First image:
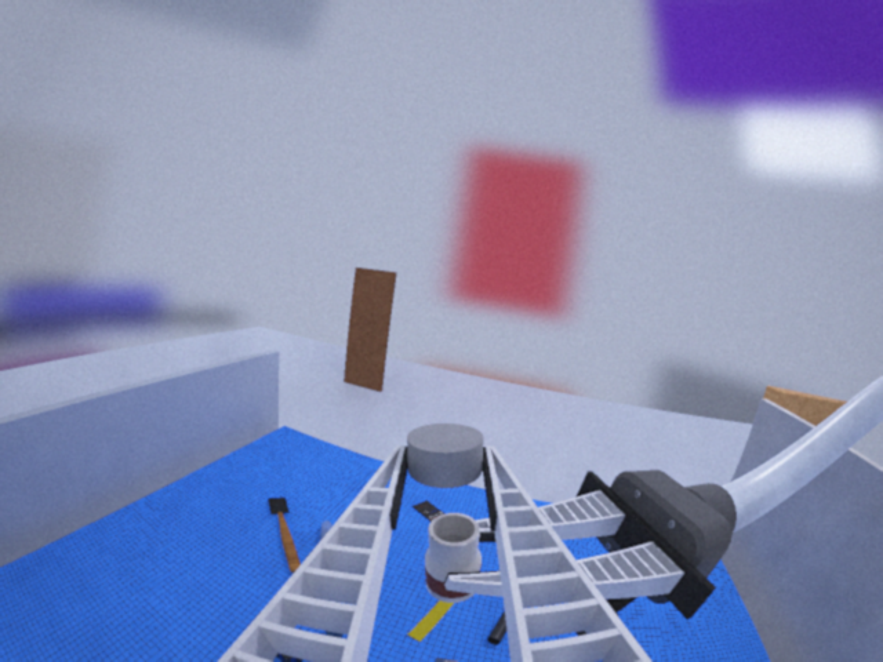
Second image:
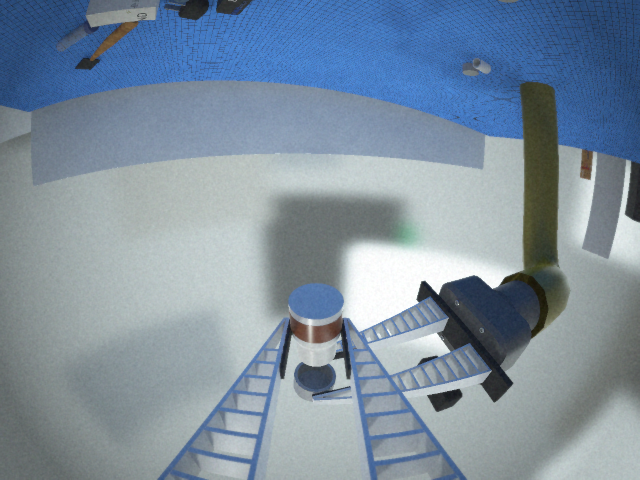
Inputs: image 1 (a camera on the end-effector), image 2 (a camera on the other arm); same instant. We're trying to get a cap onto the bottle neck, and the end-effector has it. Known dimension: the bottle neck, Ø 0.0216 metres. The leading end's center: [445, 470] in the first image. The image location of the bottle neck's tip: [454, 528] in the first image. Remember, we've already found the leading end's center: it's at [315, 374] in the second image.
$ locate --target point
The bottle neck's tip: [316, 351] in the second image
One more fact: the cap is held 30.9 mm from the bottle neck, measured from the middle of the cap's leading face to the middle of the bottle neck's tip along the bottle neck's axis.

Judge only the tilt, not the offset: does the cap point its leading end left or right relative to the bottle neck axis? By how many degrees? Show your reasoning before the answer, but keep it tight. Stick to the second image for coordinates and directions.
Leading end at [315, 374]
10 mm back along its center line: [313, 382]
If it were straight, that would be at [315, 381]
The difference has a component of 1.4 px left
At about 1.46 px/mm, that's 1.4 / 1.46 = 1.0 mm
Its tail end leans asin(1.0 / 10) = 6° that way, so its leading end points right
Answer: right, 6°
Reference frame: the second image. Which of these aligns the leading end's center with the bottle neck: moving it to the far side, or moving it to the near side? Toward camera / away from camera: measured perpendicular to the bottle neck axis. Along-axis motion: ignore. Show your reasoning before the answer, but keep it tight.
The second image: leading end at [315, 374], bottle neck at [316, 351]
The first image: leading end at [445, 470], bottle neck at [454, 528]
Let g be the gap along the axis, d the offset away from the second image's camera, and s the offset to the right in the second image
s ≈ -0.9 mm
In the second image it looks 15.8 mm out along the axis: 0.61 g - 0.8 d = 15.8
In the first image it looks -3.9 mm across the axis (right is positive): -0.97 d + 0.23 s = -3.9
Solving: g = 30.9 mm, d = 3.8 mm
Answer: near side
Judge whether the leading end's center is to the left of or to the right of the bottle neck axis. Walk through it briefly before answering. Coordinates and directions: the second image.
Leading end at [315, 374], bottle neck at [316, 351]
Gap along the axis ≈ 30.9 mm
Pushed straight on, it lands at [314, 346]
Its miss has a component of 1.6 px left
Scale that way ≈ 1.77 px/mm
Offset = 1.6 / 1.77 = 0.9 mm
Answer: left
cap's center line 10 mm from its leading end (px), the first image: [445, 446]
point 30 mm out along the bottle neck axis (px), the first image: [455, 472]
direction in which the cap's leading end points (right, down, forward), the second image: [0.10, -0.89, -0.44]
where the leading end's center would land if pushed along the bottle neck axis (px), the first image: [444, 528]
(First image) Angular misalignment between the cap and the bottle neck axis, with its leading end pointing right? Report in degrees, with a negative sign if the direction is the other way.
0
